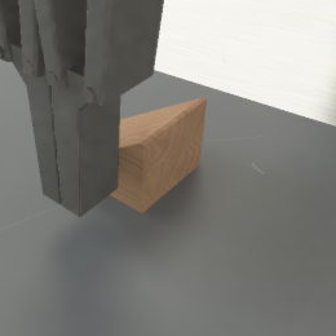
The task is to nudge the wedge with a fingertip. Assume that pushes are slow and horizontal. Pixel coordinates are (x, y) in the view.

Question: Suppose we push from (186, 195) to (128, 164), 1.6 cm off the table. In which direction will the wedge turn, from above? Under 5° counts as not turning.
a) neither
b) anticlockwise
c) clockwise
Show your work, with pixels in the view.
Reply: In the view, it goes mostly left.
The center of mass is at (142, 149). Projected to the push's height, it's at (142, 142).
The push's line passes below the center of mass.
Pushing left, below the center of mass, turns it clockwise.
Answer: c
